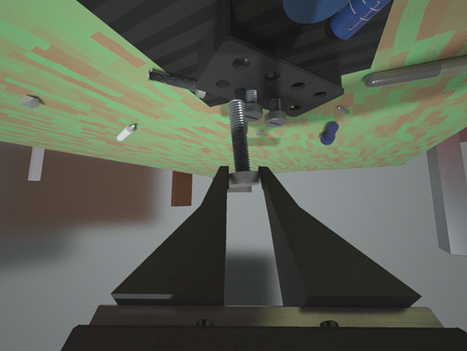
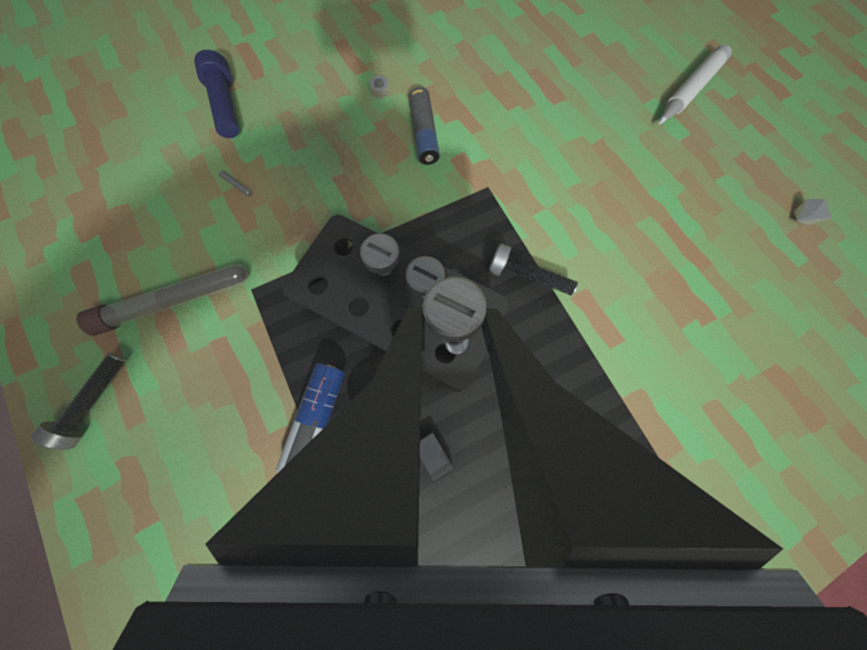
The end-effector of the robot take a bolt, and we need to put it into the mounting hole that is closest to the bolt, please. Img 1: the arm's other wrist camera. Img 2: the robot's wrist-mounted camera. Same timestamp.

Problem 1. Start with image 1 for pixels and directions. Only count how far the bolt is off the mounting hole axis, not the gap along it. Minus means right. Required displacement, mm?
-4 mm

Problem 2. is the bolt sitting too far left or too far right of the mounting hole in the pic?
too far left

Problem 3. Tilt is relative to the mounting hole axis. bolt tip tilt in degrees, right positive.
-5.9
